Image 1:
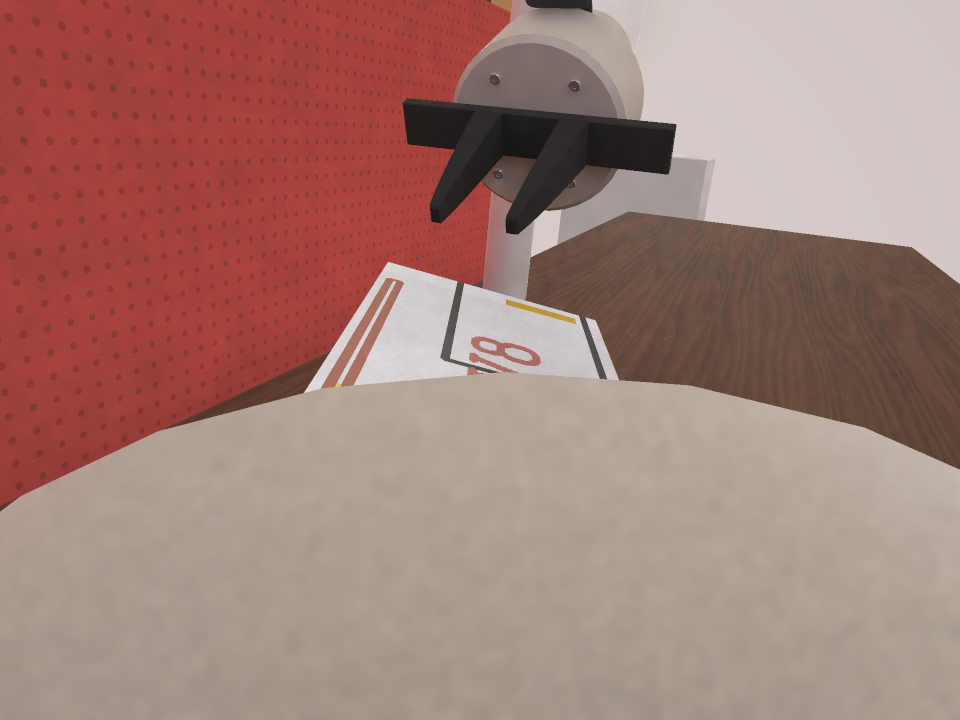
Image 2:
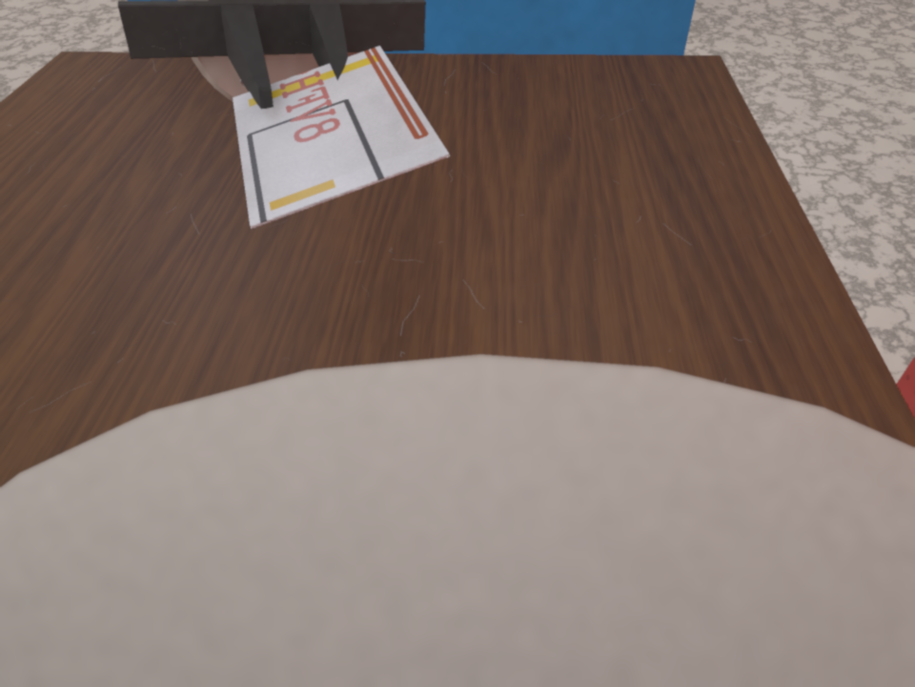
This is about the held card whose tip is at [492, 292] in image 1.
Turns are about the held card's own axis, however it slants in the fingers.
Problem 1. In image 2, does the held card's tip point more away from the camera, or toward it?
toward
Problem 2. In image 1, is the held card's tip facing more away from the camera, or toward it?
away
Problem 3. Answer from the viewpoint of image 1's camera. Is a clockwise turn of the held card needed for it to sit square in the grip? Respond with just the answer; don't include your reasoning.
no
